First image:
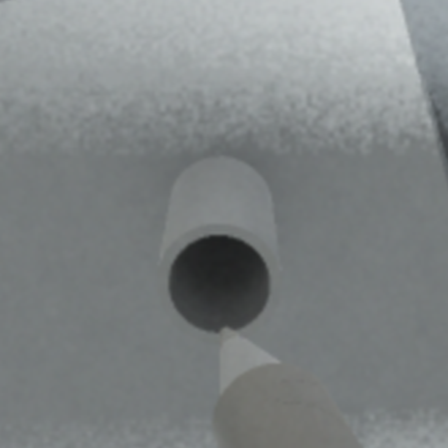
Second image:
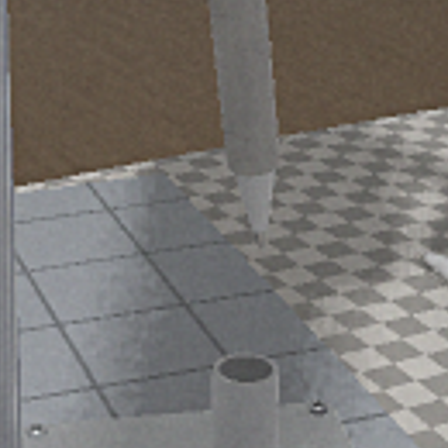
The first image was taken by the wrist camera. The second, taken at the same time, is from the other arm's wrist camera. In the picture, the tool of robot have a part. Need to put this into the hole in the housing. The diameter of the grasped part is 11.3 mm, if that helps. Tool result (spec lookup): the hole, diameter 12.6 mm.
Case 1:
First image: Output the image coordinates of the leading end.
(225,332)
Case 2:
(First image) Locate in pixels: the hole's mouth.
(219,284)
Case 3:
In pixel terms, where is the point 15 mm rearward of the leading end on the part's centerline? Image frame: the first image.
(255,387)
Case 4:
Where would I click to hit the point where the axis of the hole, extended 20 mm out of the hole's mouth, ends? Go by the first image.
(218,330)
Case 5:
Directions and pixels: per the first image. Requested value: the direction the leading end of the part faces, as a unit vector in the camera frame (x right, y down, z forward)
[-0.35, -0.39, 0.85]
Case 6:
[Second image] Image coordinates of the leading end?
(262,249)
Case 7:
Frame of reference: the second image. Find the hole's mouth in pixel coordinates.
(246,369)
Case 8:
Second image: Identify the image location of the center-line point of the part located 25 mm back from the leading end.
(252,152)
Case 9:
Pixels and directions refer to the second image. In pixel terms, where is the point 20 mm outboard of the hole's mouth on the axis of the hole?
(247,291)
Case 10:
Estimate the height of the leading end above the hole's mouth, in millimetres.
30.9
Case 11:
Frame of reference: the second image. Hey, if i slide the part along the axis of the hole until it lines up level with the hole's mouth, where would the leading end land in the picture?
(259,371)
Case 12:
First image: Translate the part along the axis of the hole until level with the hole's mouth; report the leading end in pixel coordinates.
(226,260)
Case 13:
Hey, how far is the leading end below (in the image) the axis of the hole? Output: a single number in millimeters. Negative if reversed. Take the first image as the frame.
-3.0
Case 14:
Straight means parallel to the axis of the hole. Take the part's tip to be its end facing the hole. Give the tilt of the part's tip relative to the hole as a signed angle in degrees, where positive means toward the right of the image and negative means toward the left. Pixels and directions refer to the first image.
-11°
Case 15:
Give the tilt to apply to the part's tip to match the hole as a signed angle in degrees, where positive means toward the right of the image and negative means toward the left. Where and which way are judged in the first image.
+11°
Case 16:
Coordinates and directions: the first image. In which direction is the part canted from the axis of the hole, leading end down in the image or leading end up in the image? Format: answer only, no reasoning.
Up
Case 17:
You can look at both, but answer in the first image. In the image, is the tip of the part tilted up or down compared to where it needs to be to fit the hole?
up
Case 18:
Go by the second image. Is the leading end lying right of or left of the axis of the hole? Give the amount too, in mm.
3.0 mm right
